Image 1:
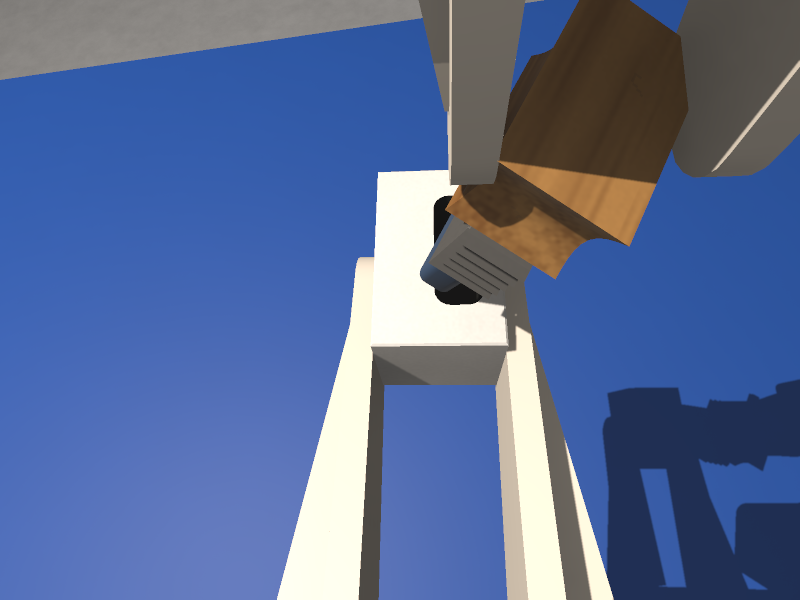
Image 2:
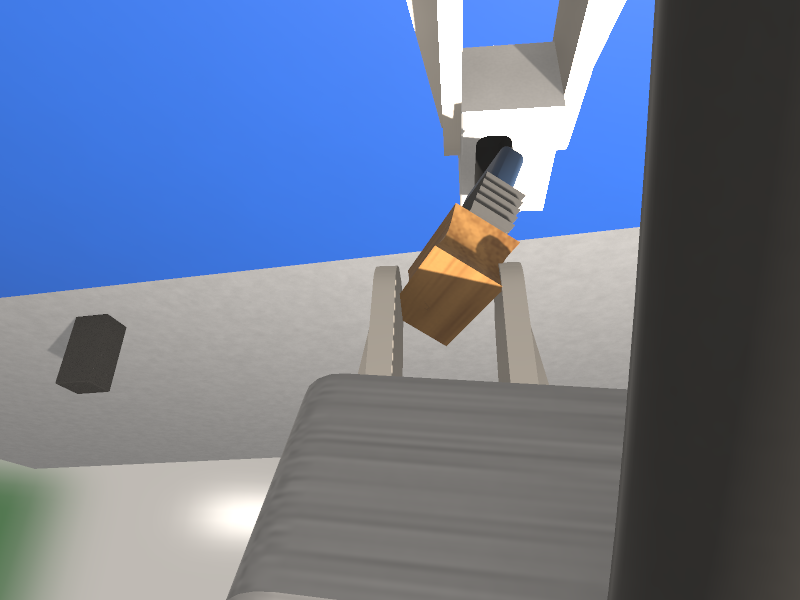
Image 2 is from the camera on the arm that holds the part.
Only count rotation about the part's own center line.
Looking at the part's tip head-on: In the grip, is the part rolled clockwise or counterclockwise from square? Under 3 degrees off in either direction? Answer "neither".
counterclockwise
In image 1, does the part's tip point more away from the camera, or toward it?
away
